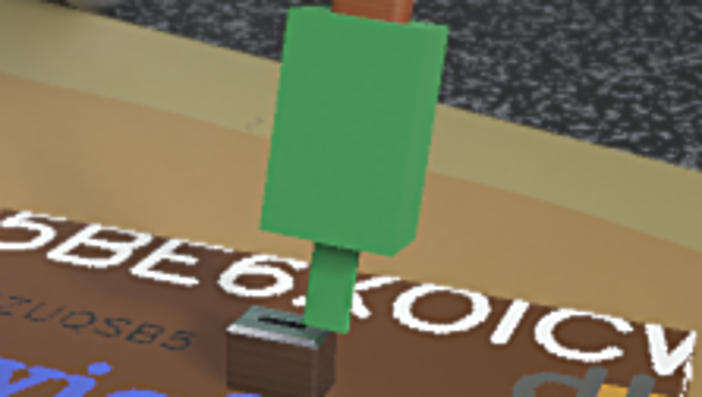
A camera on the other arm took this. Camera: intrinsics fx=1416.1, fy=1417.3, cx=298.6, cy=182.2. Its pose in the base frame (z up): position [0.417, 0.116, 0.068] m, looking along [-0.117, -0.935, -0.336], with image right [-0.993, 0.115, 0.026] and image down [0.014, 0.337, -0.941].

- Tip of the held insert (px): (325, 327)
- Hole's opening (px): (282, 322)
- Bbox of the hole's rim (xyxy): [258, 316, 306, 329]
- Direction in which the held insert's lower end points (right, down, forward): [-0.14, 0.97, 0.18]
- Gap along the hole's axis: 0.3 mm
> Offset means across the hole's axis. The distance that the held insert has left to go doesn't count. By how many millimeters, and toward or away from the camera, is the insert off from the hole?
1.3 mm toward the camera.
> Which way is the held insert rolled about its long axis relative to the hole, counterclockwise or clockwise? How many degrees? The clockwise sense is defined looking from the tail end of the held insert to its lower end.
Hard to tell from this view: probably between 4° clockwise and 27° counterclockwise. A closer look or another angle would help.
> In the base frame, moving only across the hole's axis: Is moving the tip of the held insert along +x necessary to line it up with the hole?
Yes
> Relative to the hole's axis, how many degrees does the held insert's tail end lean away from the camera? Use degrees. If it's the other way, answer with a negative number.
9
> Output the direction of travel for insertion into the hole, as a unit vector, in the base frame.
[0.00, 0.00, -1.00]
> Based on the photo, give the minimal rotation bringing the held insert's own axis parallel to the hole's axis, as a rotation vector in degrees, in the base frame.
[-8, 7, 0]
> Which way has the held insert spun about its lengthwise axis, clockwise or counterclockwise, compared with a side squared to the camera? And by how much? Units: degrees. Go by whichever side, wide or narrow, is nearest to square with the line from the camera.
Unclear from this view: probably between 31° clockwise and 0°. I'd look again from closer, or from another side.
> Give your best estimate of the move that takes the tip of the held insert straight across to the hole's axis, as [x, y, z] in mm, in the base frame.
[3.1, -1.7, 0.0]
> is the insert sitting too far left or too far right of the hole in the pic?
too far right
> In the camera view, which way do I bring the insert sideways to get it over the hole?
To the left
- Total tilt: 11°
